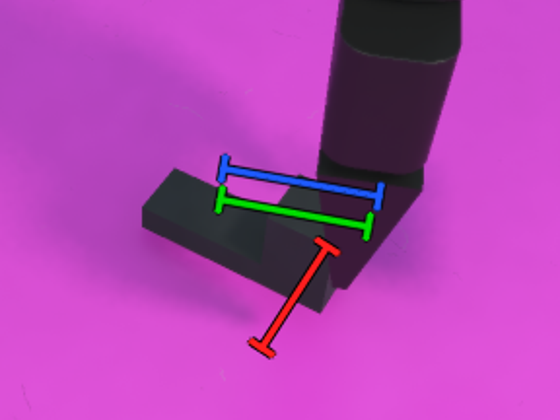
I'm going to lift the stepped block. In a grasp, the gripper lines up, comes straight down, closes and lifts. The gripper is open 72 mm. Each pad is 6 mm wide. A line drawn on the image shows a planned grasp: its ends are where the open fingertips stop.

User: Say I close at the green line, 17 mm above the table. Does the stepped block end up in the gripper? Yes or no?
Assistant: No
